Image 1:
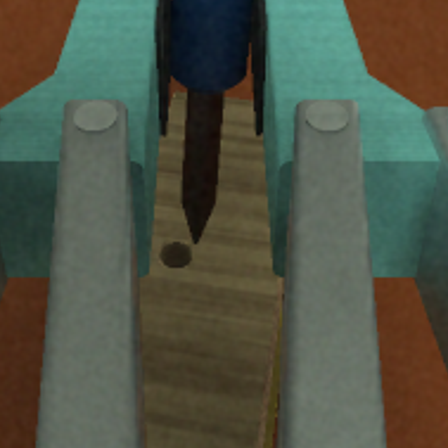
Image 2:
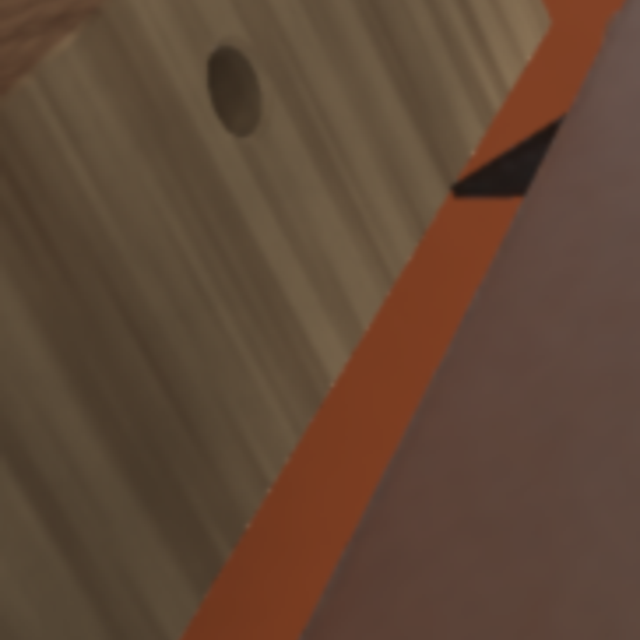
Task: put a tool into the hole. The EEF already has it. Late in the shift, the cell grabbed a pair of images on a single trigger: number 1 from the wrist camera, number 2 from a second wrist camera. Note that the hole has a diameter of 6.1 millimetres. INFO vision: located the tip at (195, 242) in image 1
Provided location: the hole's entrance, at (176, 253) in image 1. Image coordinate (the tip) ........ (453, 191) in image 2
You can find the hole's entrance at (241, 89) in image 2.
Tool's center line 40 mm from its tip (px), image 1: (210, 27)
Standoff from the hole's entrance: 15.9 mm
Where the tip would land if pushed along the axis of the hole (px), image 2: (213, 252)
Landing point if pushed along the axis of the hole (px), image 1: (196, 304)
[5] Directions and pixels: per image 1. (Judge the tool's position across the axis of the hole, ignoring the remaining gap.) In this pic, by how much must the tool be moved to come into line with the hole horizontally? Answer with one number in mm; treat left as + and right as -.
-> +3.5 mm
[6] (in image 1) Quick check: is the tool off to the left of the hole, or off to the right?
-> It's off to the right.
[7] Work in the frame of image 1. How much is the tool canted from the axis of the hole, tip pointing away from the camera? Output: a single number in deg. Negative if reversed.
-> -9
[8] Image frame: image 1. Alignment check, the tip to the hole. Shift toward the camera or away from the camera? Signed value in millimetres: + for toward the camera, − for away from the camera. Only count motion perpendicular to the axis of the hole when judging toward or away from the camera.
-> -11.2
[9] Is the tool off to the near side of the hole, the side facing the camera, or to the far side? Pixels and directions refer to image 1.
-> near
